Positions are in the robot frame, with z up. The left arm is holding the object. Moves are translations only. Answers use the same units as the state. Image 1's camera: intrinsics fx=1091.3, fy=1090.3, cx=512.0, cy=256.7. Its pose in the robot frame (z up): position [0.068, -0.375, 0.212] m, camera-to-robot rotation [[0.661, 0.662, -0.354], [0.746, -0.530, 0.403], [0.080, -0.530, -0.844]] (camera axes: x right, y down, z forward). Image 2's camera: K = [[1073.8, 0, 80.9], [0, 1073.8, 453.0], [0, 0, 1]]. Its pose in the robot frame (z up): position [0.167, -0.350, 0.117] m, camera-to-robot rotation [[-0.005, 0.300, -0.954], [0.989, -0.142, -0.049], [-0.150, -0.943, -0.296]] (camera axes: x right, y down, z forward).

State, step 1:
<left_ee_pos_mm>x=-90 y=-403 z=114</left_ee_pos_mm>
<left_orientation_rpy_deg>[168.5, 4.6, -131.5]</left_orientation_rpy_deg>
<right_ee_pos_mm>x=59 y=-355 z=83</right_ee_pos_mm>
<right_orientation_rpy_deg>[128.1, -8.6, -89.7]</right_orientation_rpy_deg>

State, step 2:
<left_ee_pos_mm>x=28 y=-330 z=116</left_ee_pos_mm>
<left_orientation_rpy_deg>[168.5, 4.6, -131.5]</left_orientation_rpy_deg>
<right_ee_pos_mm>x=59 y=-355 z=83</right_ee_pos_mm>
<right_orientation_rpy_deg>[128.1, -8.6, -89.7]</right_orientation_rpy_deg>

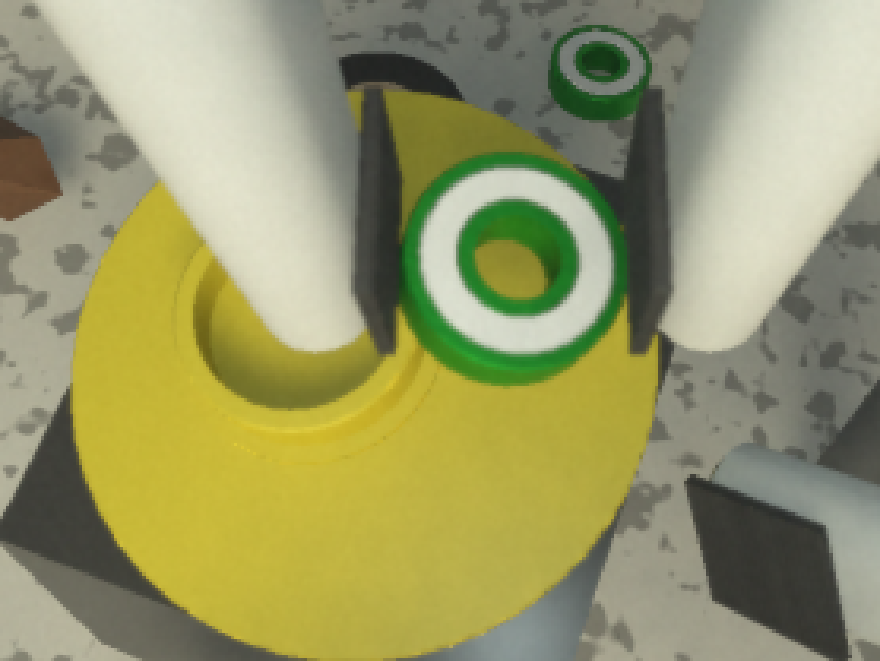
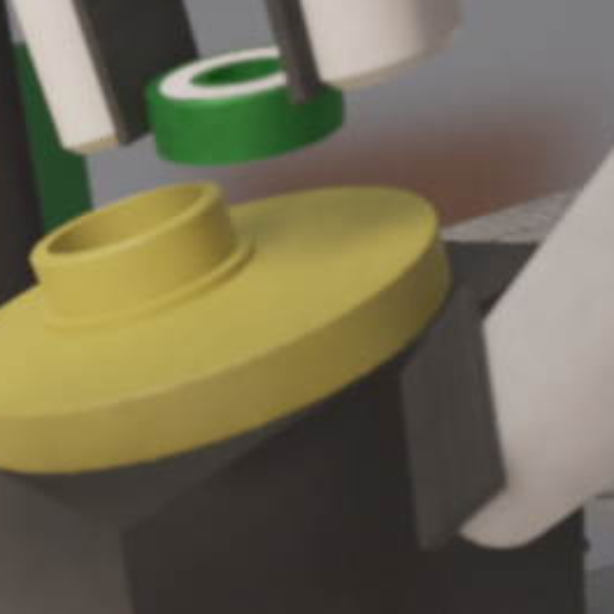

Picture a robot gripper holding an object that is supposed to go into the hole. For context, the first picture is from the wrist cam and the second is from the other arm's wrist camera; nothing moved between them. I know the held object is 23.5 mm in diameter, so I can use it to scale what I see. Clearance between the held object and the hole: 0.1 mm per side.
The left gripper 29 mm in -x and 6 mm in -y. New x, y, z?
x=-1 y=-336 z=116
